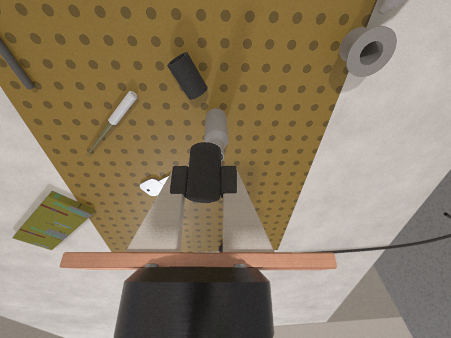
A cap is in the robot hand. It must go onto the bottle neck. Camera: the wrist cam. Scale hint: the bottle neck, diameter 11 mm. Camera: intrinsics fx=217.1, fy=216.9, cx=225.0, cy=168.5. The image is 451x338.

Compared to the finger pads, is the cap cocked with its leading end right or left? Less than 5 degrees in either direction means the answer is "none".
none
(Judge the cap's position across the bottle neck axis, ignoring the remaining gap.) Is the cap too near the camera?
Yes
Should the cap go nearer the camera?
No
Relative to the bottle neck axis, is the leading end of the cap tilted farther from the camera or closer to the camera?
Closer
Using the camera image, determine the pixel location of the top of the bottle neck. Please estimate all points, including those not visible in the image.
(216, 157)
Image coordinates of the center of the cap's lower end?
(205, 150)
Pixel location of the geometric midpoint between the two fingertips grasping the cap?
(205, 168)
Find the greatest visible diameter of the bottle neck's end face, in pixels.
15 px
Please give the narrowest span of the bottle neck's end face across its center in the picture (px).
12 px
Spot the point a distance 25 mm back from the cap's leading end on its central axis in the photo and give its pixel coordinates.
(203, 192)
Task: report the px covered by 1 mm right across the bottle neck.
1.4
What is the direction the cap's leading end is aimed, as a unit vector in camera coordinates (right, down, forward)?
[0.00, -0.89, 0.45]
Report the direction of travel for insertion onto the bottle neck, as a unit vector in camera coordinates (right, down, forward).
[-0.04, -0.67, 0.74]
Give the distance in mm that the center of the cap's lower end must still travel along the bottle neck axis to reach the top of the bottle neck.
23 mm
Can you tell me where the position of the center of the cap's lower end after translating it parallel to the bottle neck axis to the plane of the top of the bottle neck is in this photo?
(206, 128)
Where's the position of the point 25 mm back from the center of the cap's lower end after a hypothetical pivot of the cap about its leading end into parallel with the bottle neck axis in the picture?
(204, 182)
